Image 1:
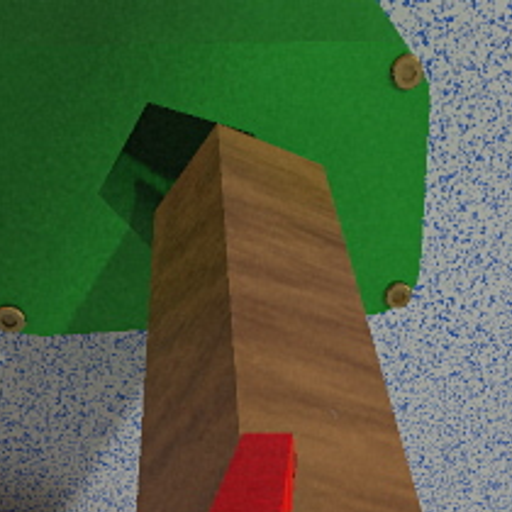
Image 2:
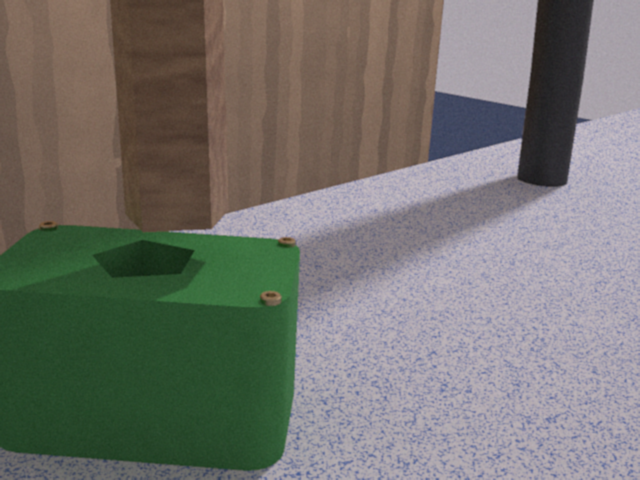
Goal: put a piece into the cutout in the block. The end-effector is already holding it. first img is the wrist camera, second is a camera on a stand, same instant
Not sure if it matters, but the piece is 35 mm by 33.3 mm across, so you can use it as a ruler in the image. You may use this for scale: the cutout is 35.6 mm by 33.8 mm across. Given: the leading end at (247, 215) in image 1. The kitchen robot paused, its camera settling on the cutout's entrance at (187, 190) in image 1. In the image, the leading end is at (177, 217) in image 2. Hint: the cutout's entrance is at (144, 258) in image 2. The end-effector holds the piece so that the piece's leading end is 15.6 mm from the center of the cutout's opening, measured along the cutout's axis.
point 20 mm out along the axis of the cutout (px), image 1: (191, 230)
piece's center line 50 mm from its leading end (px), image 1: (261, 336)
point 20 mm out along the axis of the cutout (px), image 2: (143, 203)
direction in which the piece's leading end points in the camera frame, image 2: [-0.01, 0.95, 0.32]
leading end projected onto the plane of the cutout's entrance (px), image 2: (178, 260)
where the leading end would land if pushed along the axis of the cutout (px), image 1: (241, 184)

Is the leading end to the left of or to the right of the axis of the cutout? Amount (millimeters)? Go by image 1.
right, 11.5 mm

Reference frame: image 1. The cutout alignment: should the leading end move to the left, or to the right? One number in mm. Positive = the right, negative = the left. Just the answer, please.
-11.5

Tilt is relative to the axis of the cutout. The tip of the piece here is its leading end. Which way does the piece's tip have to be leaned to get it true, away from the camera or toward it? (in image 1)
Toward

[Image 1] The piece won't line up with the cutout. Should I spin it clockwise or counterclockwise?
Spin it 5° counterclockwise.

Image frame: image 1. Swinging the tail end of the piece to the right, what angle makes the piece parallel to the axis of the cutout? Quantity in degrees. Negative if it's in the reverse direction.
2

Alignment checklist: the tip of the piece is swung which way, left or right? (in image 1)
right
